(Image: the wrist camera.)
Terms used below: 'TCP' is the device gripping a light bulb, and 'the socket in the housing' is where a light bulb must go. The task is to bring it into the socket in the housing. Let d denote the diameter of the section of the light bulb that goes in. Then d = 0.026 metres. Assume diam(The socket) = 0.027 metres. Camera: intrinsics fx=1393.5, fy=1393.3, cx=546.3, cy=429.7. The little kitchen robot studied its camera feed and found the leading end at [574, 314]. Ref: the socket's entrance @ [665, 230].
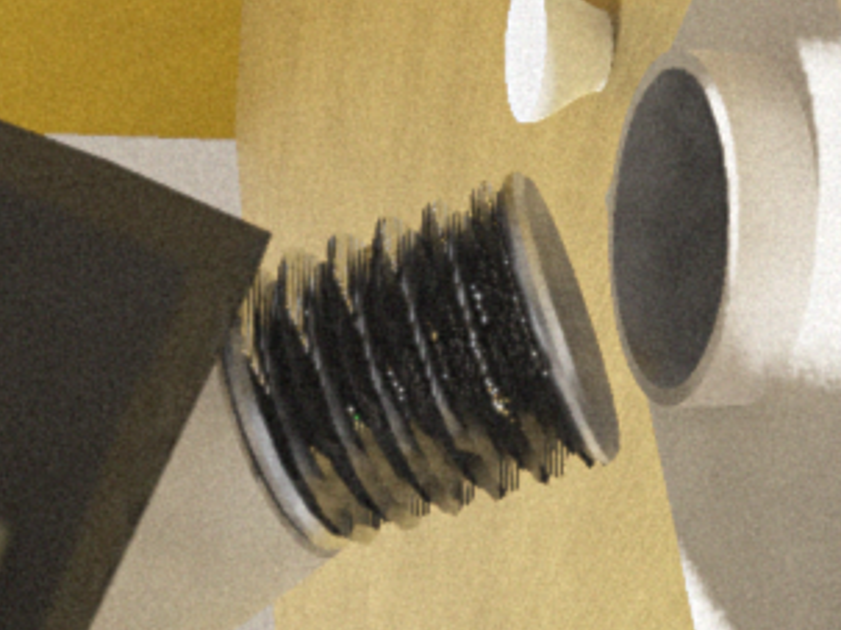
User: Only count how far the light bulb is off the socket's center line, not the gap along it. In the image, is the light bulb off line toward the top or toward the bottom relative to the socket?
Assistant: Toward the bottom
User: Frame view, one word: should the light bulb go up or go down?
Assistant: up
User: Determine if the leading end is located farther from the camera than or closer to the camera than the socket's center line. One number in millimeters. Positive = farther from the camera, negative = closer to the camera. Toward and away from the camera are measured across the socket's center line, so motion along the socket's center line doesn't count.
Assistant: -2.6
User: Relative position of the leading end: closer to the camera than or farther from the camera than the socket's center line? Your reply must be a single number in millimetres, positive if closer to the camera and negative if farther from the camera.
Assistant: +2.6
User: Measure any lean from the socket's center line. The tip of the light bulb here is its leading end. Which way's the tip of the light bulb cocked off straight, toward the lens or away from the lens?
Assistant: Toward
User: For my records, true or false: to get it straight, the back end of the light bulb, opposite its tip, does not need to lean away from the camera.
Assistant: True
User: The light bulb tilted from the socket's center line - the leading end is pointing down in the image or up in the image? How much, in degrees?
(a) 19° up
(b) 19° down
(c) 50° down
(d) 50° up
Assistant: a
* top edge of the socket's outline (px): [667, 69]
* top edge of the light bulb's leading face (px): [528, 177]
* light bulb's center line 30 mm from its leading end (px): [243, 426]
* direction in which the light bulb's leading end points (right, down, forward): [0.94, -0.31, -0.16]
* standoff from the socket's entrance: 8.8 mm
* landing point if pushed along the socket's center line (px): [674, 314]
